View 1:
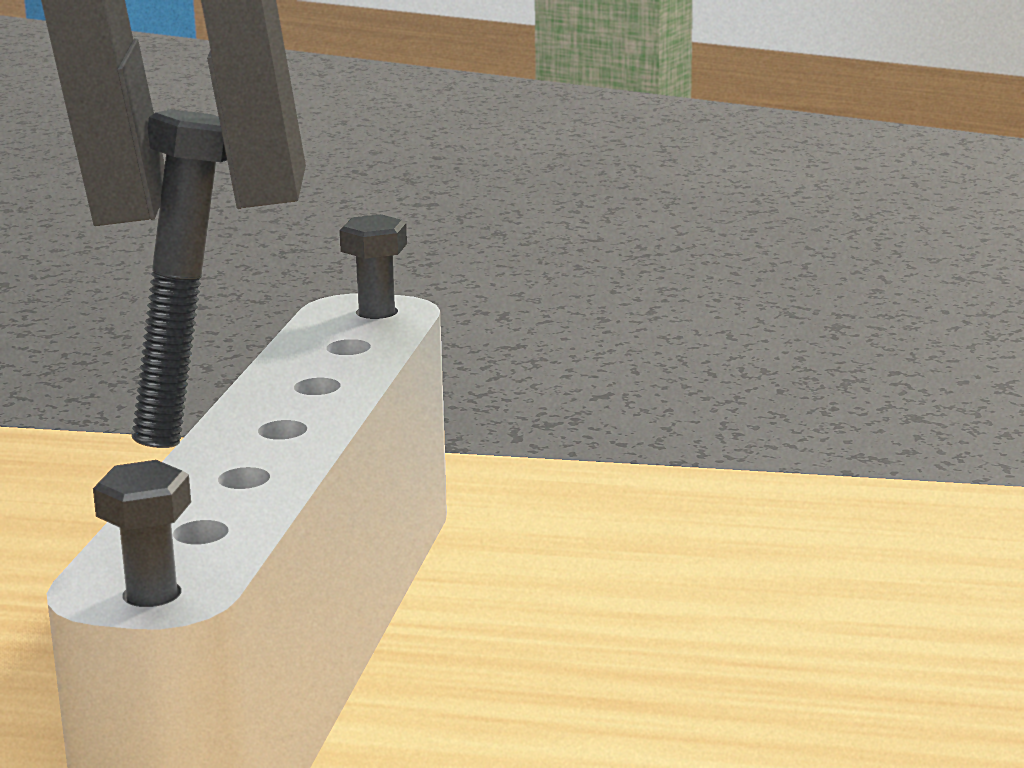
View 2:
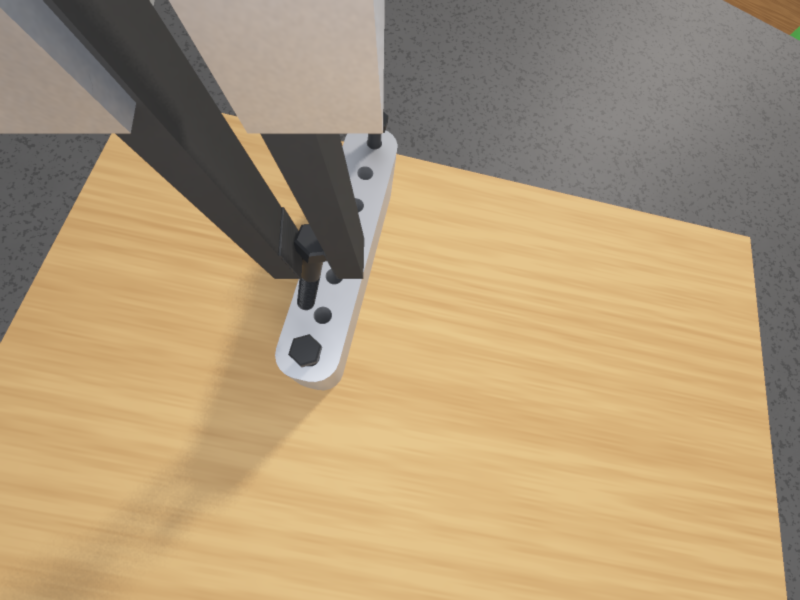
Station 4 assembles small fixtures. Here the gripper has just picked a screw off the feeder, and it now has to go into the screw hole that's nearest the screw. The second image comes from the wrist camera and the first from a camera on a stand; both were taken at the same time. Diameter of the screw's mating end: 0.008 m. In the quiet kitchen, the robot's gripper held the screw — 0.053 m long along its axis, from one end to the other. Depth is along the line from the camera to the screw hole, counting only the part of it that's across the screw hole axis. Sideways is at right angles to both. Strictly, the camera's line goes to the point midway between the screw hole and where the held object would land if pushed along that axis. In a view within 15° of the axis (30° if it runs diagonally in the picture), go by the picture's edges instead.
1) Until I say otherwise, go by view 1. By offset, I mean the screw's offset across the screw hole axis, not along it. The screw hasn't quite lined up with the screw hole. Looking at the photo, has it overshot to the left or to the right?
It has overshot to the left.

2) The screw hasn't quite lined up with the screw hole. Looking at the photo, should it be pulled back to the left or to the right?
It should be pulled back to the right.

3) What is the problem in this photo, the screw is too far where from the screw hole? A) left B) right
A

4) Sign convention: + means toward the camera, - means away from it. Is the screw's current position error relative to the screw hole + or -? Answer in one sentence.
The error is -.

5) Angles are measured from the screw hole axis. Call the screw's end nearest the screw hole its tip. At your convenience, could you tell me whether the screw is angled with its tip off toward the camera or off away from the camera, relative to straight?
Toward

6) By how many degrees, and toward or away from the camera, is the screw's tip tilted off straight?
5 degrees, toward the camera.

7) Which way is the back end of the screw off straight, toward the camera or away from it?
Away from the camera, by 5°.

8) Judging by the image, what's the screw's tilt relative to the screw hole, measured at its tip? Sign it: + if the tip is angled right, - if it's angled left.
-12°

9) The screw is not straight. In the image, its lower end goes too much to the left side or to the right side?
left
